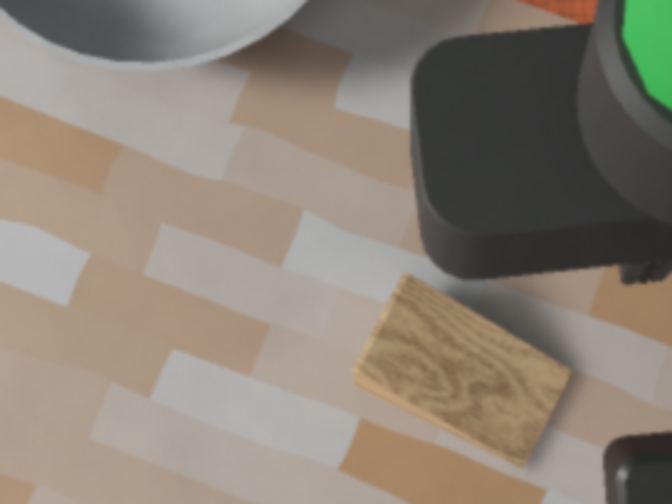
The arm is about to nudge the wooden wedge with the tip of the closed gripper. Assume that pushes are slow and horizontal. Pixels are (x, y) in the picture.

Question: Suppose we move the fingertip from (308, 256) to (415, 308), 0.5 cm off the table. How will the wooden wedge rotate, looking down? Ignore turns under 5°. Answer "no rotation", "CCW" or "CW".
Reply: CW
